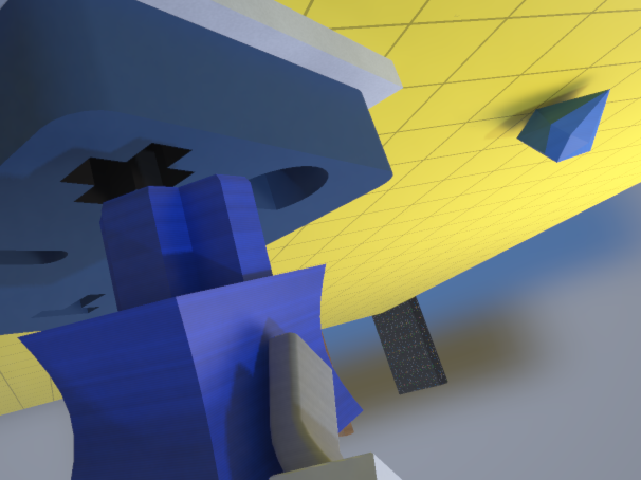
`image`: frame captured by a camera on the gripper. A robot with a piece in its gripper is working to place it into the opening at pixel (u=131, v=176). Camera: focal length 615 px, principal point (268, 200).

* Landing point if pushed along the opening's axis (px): (156, 134)
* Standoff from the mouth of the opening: 14.3 mm
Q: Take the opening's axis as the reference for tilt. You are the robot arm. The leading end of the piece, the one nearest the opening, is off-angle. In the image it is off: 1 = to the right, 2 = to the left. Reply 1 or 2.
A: 1
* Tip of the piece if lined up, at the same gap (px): (144, 232)
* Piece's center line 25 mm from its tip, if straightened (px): (203, 314)
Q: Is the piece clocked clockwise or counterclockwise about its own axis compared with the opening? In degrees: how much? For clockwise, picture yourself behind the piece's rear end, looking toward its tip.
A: 10 degrees clockwise
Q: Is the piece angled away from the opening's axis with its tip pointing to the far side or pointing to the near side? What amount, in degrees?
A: 11 degrees to the near side
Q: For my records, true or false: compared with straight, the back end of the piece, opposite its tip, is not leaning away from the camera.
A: False
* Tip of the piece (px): (172, 195)
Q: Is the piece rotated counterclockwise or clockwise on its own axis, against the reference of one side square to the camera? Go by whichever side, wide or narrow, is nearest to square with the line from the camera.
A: Counterclockwise
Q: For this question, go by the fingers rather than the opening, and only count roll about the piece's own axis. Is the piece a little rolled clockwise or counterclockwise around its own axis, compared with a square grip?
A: Counterclockwise
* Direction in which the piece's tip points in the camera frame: [-0.24, -0.96, 0.13]
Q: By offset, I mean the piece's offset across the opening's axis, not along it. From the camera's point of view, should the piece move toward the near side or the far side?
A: Toward the far side.
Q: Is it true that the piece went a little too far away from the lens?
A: No
